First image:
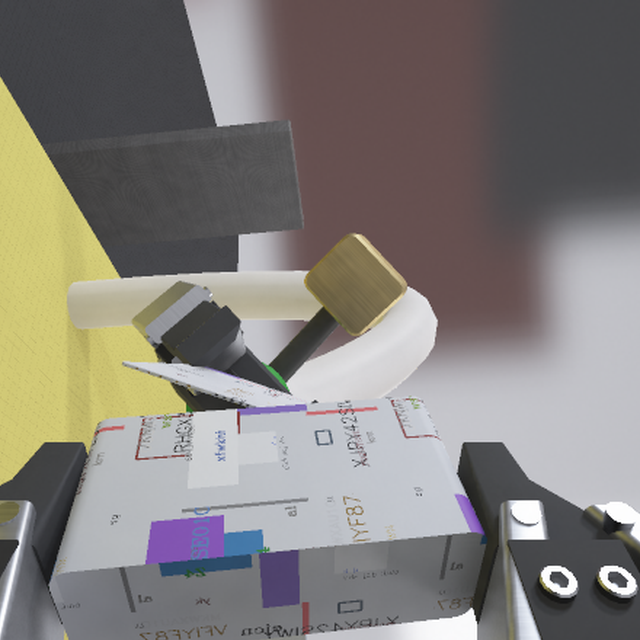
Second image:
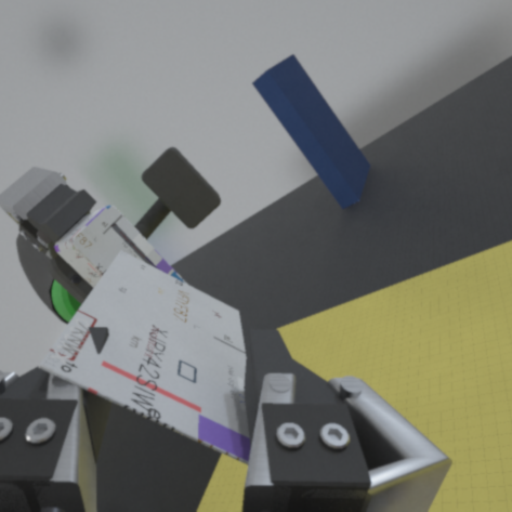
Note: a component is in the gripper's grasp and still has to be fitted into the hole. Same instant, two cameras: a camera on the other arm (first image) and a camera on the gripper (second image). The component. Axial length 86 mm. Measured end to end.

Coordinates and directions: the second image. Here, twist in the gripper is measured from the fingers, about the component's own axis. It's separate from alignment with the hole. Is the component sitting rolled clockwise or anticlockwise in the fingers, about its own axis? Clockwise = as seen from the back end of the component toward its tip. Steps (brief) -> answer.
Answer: Across its tip, its midline runs from [123, 252] to [235, 310]
Square in the fingers, that would run from [117, 280] to [243, 282]
So it's rolled about 28° clockwise
=> clockwise
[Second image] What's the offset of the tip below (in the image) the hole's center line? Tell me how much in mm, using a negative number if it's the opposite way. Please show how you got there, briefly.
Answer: Tip at [180, 281], hole at [158, 272]
Gap along the axis ≈ 8.2 mm
Pushed straight in, it lands at [171, 281]
Its miss has a component of 8.8 px toward the bottom of the picture
Scale that way ≈ 2.39 px/mm
Offset = 8.8 / 2.39 = 3.7 mm
=> 3.7
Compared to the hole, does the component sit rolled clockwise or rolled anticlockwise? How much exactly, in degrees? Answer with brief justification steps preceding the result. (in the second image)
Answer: Across its tip, its midline runs from [123, 252] to [235, 310]
Matched to the hole, that would run from [137, 235] to [221, 325]
So it's rolled about 20° anticlockwise
=> anticlockwise, 20°
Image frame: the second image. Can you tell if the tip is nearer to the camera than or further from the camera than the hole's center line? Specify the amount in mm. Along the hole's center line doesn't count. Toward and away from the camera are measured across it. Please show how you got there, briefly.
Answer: The second image: tip at [180, 281], hole at [158, 272]
The first image: tip at [234, 400], hole at [268, 427]
Let g be the gap along the axis, d the offset away from the second image's camera, and s the offset downward in the second image
s ≈ 3.7 mm
In the second image it looks 8.9 mm out along the axis: 0.39 g + 0.92 d - 0.02 s = 8.9
In the first image it looks 6.6 mm out along the axis: 0.64 g + 0.54 d - 0.55 s = 6.6
Solving: g = 8.2 mm, d = 6.3 mm
=> further, 6.3 mm
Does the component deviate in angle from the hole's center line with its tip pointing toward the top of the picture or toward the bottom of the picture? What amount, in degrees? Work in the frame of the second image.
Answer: up, 20°
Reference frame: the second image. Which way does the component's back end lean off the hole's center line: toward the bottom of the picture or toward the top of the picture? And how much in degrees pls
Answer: down, 20°
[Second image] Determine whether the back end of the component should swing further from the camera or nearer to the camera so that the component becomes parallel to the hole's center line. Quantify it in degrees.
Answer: further, 29°
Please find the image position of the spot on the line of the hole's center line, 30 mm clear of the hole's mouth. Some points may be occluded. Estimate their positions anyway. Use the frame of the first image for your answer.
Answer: [262, 353]
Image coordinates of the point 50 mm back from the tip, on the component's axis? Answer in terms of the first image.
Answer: [257, 392]
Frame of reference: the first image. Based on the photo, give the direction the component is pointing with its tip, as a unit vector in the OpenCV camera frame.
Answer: [-0.01, -0.04, -1.00]
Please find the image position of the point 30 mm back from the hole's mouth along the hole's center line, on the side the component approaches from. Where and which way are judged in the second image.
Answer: [191, 272]
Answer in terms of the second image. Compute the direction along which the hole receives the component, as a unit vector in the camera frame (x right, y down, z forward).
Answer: [-0.48, 0.04, 0.87]
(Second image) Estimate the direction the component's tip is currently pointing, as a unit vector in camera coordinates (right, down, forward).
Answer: [0.01, -0.28, 0.96]
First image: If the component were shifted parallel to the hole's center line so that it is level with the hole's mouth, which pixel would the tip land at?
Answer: [235, 424]
